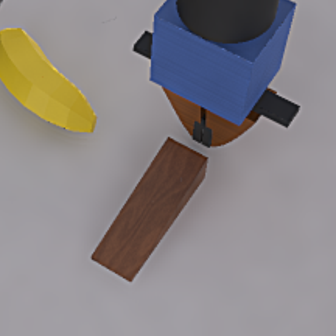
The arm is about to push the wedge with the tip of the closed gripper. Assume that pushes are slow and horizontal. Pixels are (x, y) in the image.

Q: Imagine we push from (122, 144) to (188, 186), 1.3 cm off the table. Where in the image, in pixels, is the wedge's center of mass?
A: (159, 197)

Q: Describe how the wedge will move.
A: It slides, and turns clockwise by about 45° (seen from above).
